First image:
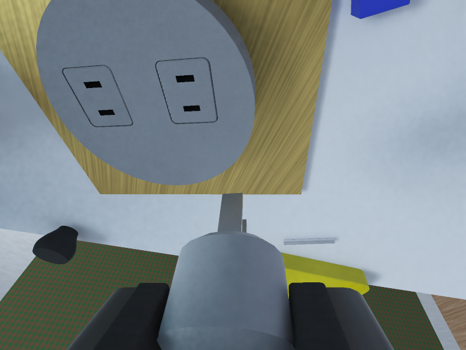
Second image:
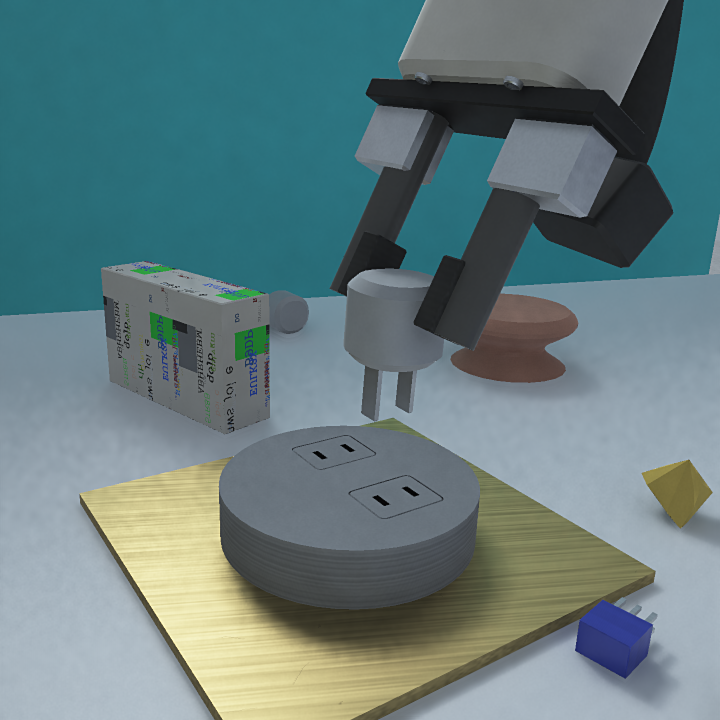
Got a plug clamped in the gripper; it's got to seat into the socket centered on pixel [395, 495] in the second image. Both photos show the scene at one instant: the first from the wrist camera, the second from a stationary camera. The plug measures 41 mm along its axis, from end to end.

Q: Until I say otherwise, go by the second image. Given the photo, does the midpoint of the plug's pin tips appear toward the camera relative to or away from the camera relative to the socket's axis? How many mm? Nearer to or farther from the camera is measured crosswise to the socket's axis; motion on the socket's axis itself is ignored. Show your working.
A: The second image: tip at [386, 413], socket at [395, 495]
The first image: tip at [235, 207], socket at [188, 94]
Let g be the gap along the axis, d the offset away from the second image's camera, and s the offset to the right in the second image
s ≈ -4.2 mm
In the second image it looks 23.4 mm out along the axis: 0.88 g + 0.48 d = 23.4
In the first image it looks 30.3 mm across the axis (right is positive): -1.0 d - 0.05 s = 30.3
Solving: g = 43.0 mm, d = -30.1 mm
Final answer: toward, 30.1 mm
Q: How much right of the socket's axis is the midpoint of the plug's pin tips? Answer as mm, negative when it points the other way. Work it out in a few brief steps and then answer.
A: Tip at [386, 413], socket at [395, 495]
Gap along the axis ≈ 43.3 mm
Pushed straight in, it lands at [380, 542]
Its miss has a component of 12.7 px left
Scale that way ≈ 3.05 px/mm
Offset = 12.7 / 3.05 = 4.2 mm
Final answer: -4.2
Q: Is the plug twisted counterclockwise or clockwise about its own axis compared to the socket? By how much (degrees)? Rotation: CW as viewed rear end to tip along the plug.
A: counterclockwise, 3°
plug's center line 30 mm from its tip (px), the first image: [228, 307]
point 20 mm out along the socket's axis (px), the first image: [175, 116]
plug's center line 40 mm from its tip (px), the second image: [399, 279]
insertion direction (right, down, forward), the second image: [-0.03, 0.95, 0.32]
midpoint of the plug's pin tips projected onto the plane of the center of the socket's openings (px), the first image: [242, 136]
